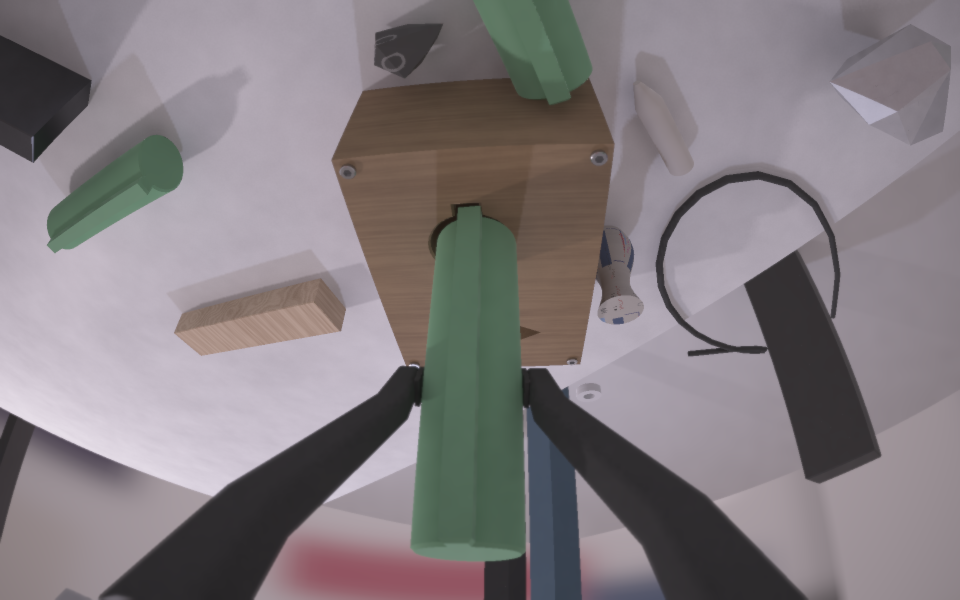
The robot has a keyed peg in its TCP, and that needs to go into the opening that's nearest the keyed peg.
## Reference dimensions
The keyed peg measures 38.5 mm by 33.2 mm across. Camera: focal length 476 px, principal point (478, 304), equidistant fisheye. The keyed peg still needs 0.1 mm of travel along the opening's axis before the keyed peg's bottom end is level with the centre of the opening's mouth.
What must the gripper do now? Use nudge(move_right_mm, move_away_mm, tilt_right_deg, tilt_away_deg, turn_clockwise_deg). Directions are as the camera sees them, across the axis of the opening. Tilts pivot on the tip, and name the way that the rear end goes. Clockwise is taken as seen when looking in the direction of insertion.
nudge(-2.3, 1.2, 0, 0, 3)
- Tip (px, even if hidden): (476, 244)
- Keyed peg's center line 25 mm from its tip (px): (475, 290)
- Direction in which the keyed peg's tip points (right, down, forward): [0.02, -0.79, 0.62]
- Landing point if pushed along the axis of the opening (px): (476, 244)
